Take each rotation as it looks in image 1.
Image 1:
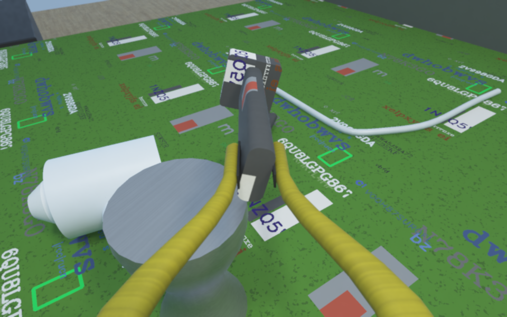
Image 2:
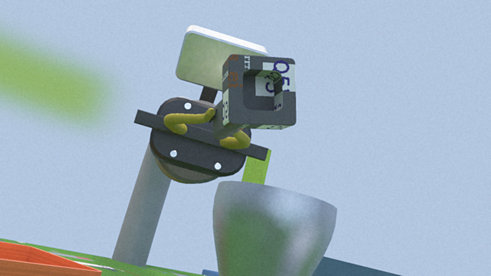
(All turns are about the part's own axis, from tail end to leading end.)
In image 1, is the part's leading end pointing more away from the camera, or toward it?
Away
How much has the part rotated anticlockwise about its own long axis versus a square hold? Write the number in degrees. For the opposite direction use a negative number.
-16
